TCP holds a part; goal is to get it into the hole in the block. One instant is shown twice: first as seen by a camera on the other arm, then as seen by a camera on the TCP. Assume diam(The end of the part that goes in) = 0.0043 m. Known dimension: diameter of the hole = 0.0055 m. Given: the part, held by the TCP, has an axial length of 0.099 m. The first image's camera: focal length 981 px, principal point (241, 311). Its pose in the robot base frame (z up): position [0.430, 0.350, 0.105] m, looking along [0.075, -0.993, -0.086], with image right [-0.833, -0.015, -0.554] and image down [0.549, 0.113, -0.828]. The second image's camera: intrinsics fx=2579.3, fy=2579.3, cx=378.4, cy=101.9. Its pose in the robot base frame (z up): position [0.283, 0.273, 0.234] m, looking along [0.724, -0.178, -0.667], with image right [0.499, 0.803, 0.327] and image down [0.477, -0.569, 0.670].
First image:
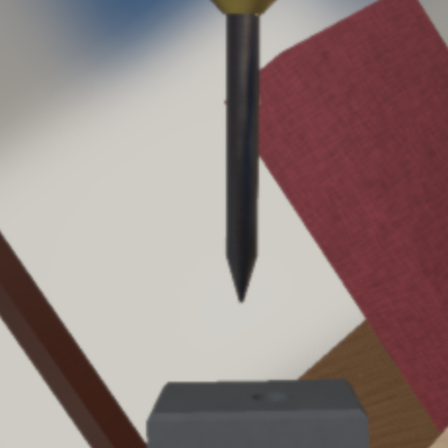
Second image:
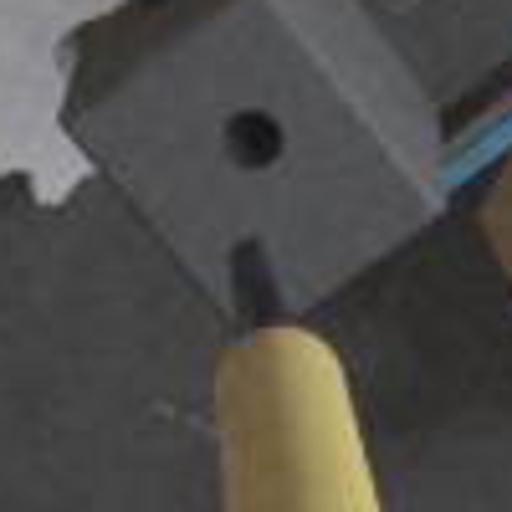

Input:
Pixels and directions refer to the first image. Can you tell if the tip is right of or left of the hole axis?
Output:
left
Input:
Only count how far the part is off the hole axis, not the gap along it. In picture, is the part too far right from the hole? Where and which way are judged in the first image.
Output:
No
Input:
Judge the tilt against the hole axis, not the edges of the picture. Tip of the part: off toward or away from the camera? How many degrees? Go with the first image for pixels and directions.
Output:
Away, 8°
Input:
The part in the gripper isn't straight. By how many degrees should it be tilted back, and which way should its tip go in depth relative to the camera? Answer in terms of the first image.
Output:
8°, tip toward the camera
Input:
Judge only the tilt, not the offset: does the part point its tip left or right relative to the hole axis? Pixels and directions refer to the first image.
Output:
left
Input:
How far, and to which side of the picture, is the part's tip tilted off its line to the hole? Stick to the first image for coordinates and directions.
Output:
2° to the left
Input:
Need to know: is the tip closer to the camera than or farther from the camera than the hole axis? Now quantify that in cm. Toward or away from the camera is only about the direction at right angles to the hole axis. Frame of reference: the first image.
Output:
farther, 0.26 cm
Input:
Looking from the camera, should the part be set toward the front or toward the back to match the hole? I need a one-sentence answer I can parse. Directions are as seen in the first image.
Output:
It should be set toward the front.
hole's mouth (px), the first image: (272, 396)
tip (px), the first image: (241, 302)
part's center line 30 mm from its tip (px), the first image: (242, 72)
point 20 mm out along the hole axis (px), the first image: (270, 245)
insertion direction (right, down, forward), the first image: [0.02, 0.99, 0.11]
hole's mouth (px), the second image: (251, 140)
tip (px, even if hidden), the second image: (250, 241)
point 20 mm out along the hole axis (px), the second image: (242, 220)
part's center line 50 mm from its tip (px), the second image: (288, 442)
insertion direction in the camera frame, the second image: [-0.01, -0.31, 0.95]
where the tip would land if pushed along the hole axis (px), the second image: (255, 190)
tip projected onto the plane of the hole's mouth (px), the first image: (243, 393)
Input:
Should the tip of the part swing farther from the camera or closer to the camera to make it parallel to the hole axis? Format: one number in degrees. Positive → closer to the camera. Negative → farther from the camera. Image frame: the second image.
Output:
7
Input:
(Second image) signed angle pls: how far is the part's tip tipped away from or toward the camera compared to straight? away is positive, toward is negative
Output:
+7°
